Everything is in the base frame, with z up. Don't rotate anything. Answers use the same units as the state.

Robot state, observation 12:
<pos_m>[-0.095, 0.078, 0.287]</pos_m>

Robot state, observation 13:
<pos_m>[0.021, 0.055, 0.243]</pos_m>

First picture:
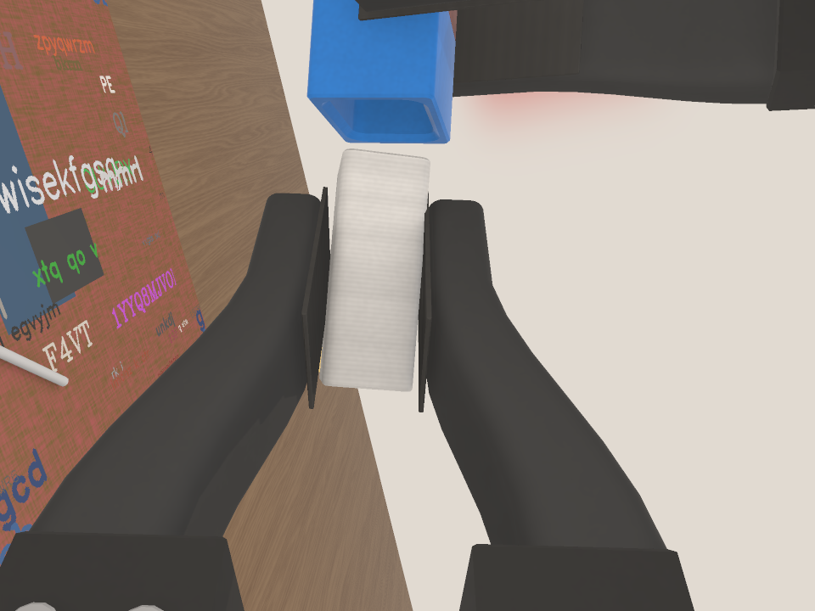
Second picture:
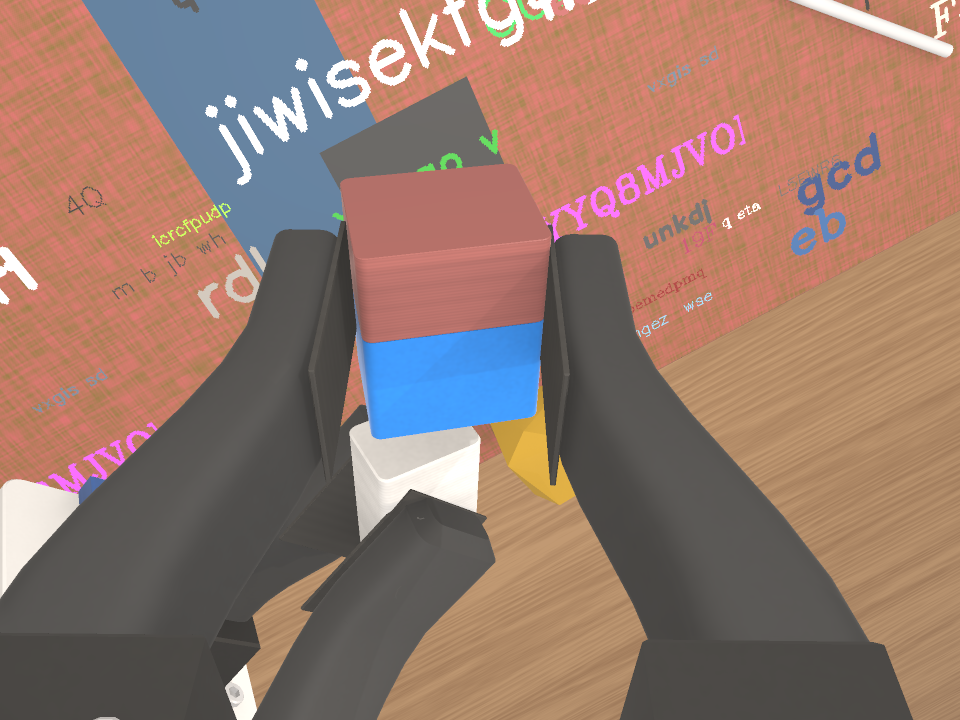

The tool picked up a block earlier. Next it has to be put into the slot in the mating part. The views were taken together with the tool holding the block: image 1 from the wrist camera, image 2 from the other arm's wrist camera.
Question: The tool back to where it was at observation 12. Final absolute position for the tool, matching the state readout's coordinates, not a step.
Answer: [-0.095, 0.078, 0.287]
